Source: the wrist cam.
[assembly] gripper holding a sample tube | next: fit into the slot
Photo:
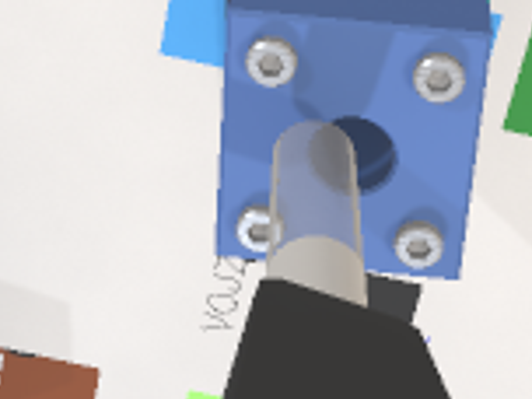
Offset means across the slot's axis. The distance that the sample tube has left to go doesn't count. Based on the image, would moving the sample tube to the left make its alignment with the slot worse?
Yes
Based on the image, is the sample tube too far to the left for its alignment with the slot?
Yes
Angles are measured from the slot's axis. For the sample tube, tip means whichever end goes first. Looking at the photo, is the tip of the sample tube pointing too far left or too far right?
It's pointing too far left.
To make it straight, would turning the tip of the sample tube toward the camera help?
Yes
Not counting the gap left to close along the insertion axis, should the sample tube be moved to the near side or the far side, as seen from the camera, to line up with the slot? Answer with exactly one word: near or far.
far
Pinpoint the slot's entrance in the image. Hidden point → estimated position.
[352, 156]
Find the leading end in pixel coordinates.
[314, 154]
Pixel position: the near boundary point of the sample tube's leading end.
[317, 120]
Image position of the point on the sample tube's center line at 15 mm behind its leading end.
[314, 218]
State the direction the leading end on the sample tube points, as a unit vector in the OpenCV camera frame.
[0.00, -0.29, 0.96]
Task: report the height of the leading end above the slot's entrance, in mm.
4
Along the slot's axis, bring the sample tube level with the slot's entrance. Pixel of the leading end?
[316, 138]
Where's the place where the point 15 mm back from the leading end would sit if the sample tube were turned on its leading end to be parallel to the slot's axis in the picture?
[303, 229]
